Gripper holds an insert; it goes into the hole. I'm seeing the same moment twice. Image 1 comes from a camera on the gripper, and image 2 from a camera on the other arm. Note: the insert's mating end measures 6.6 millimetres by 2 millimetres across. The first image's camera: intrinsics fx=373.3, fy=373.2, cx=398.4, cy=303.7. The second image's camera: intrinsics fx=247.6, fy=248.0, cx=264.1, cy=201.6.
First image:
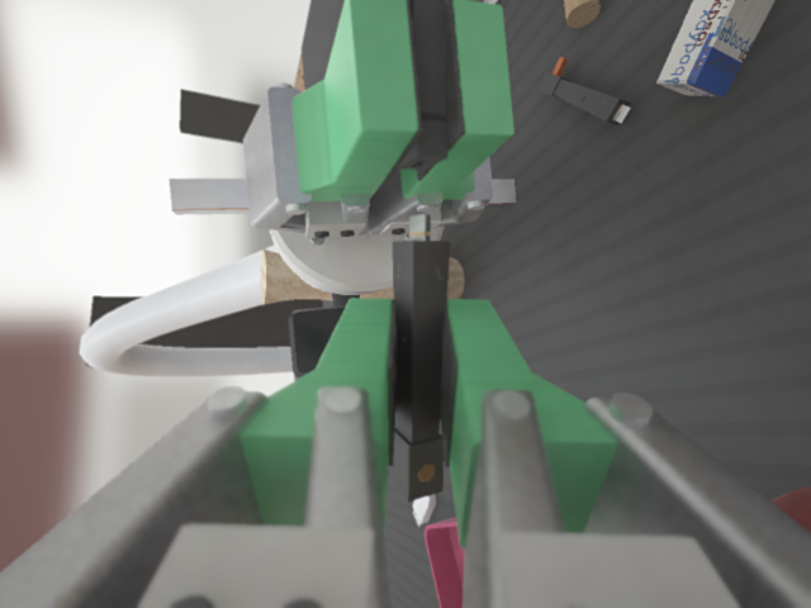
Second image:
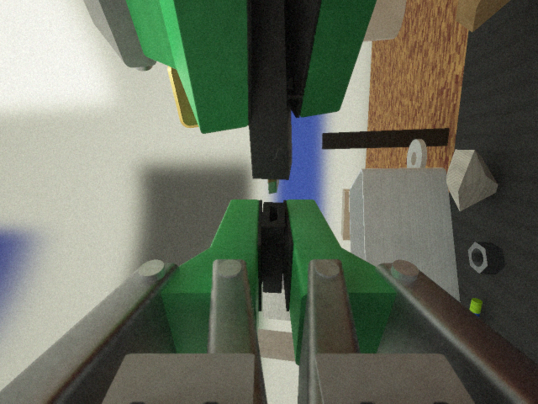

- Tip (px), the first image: (420, 215)
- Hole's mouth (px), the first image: (421, 163)
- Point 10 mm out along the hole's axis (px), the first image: (423, 215)
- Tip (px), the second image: (274, 187)
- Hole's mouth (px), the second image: (273, 213)
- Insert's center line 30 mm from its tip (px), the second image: (268, 51)
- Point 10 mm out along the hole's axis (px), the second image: (274, 184)
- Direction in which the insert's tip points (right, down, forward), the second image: [0.06, 0.81, 0.59]
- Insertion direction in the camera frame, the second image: [0.01, 0.80, 0.59]
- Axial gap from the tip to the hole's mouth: 10 mm
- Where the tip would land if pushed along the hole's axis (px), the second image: (273, 216)
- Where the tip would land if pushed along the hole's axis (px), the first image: (419, 165)
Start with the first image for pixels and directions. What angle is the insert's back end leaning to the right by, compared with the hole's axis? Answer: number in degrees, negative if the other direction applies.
-3
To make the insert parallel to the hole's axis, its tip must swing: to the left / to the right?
Left
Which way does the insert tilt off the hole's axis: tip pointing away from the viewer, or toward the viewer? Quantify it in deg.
Away, 1°
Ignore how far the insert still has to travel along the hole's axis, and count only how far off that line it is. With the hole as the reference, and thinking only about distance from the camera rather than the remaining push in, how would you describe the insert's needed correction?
Closer to the camera
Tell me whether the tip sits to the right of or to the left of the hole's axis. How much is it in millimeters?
0 mm
